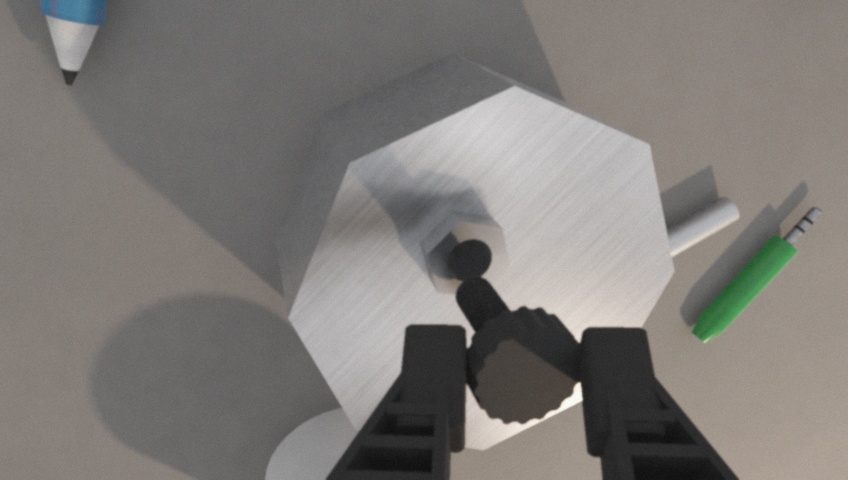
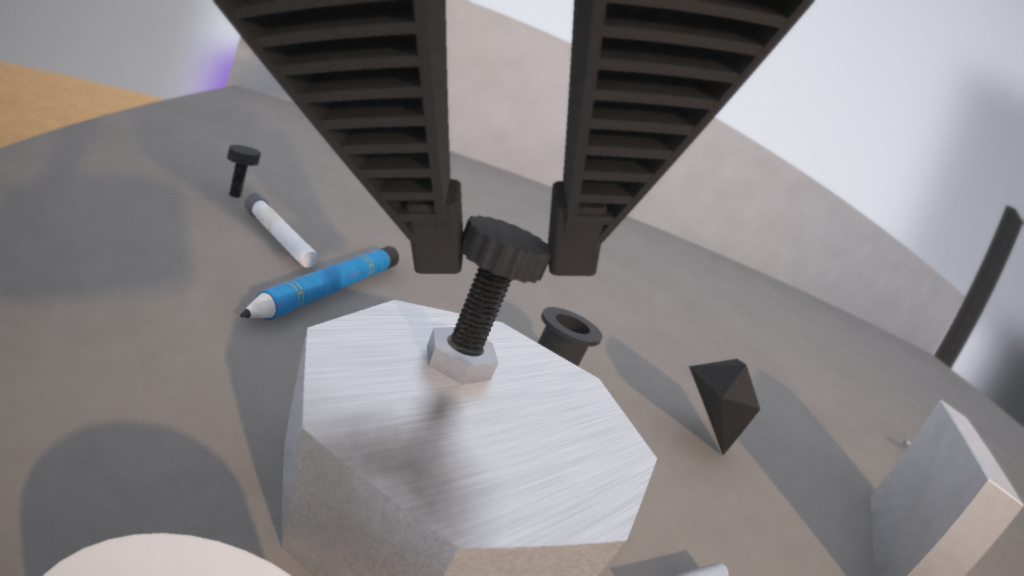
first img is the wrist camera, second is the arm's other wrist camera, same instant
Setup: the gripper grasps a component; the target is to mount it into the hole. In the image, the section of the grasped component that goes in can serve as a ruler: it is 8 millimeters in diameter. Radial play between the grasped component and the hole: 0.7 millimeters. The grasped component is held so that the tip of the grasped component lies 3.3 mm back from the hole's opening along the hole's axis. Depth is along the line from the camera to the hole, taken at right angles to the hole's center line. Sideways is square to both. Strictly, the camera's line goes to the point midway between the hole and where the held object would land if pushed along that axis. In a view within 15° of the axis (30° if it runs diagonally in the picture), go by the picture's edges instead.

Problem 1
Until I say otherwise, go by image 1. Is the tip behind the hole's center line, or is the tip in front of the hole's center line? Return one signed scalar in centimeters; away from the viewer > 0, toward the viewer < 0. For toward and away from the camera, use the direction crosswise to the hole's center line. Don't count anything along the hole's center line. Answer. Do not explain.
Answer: 0.46
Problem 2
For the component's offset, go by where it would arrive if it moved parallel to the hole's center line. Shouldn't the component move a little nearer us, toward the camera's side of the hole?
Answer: Yes
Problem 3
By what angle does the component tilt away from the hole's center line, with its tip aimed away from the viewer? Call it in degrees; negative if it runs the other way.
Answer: 0
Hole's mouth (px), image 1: (469, 260)
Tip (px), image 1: (473, 293)
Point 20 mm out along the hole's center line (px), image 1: (508, 312)
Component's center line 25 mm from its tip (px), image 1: (524, 367)
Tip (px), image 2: (466, 343)
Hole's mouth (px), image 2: (465, 345)
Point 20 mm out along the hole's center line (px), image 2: (495, 272)
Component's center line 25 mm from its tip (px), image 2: (506, 245)
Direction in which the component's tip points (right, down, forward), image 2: [-0.37, 0.87, 0.33]
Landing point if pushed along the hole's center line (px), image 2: (461, 355)
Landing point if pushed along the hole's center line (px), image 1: (467, 285)
